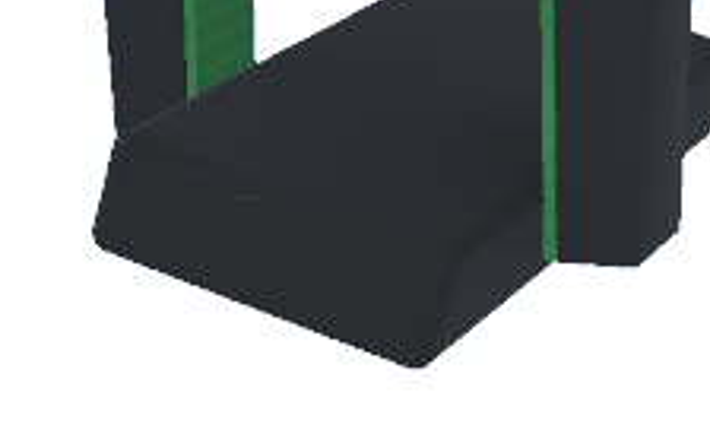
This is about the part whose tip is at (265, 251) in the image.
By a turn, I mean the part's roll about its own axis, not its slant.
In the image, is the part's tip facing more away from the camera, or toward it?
toward

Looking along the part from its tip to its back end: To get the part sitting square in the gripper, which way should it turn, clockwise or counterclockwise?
counterclockwise
